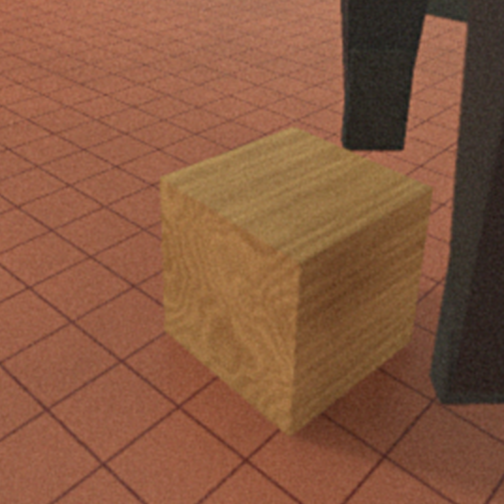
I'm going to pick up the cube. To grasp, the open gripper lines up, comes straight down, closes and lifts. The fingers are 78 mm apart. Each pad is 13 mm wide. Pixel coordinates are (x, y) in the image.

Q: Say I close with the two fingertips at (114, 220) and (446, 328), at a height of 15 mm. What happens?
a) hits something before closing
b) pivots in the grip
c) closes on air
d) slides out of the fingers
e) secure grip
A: e
